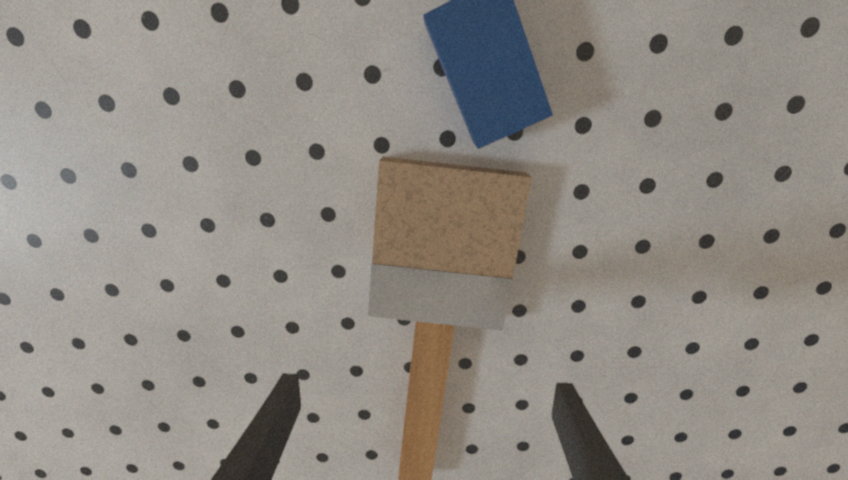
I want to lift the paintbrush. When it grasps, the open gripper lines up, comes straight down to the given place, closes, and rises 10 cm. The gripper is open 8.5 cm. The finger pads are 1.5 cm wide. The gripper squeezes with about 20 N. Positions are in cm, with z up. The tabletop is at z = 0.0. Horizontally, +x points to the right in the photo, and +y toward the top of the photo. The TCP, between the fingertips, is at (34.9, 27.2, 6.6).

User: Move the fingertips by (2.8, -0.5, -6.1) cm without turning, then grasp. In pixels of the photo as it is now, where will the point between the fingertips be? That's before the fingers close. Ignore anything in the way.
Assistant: (486, 316)

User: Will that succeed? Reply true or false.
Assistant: false

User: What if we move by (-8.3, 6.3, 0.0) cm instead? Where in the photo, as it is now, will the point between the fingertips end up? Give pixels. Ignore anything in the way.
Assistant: (140, 209)

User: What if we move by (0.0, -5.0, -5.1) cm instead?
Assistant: (428, 406)

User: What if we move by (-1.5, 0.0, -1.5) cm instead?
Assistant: (386, 365)

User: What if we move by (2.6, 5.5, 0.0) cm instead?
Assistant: (517, 240)

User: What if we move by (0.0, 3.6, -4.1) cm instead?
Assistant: (428, 250)
